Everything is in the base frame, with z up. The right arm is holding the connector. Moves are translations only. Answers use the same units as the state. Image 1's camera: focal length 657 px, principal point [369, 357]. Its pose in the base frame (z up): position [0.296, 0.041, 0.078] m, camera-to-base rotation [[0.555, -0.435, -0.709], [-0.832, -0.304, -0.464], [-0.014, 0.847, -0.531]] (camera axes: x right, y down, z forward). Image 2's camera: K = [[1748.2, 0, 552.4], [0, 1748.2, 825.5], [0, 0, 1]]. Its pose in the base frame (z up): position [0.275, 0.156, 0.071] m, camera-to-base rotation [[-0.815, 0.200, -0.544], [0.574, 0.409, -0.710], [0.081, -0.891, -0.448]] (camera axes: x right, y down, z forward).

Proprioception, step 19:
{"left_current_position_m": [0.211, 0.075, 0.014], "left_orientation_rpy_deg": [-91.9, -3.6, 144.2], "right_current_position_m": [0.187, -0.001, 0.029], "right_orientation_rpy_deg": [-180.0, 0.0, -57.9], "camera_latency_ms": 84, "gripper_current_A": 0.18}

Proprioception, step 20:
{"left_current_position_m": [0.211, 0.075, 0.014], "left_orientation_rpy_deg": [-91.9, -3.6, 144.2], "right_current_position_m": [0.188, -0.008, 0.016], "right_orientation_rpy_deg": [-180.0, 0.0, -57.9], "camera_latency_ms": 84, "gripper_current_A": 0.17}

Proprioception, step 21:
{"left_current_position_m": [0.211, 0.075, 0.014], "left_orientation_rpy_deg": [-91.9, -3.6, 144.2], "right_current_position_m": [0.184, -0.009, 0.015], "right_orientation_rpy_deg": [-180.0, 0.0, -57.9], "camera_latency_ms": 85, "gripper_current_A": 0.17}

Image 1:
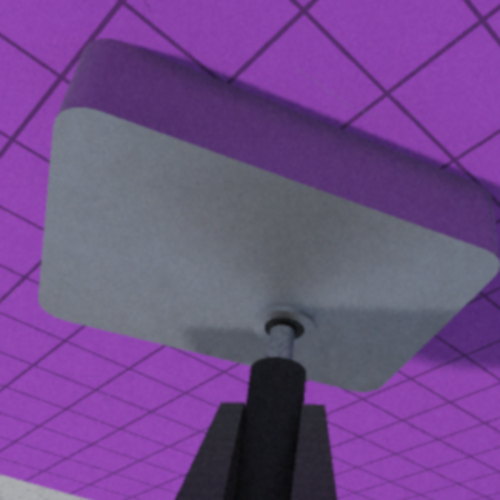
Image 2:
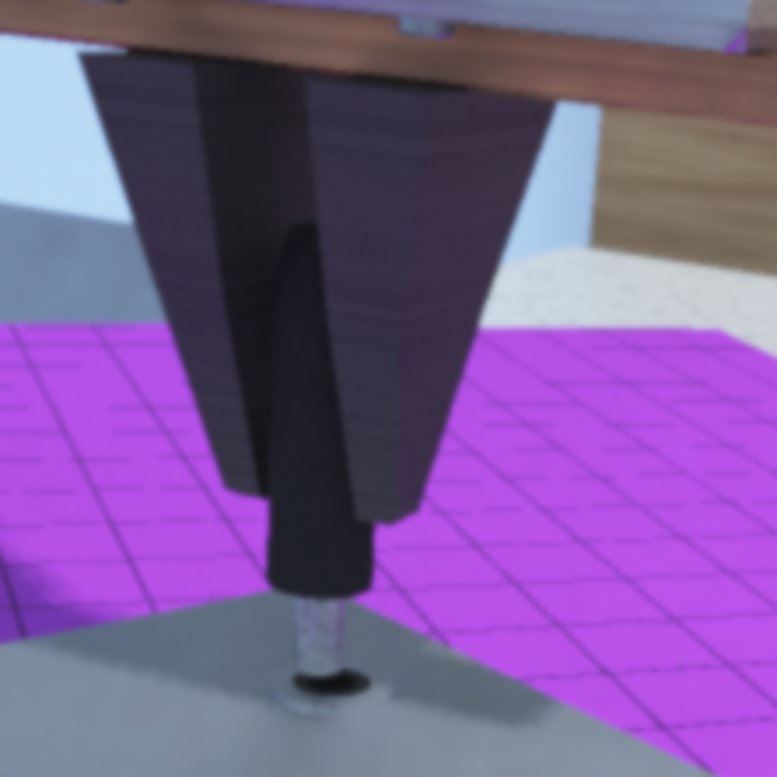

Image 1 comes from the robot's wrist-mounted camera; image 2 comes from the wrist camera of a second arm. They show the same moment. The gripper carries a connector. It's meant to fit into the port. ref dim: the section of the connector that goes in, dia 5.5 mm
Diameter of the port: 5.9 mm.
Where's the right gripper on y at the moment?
-0.009 m

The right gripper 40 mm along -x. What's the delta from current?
[-0.040, 0.000, 0.000]
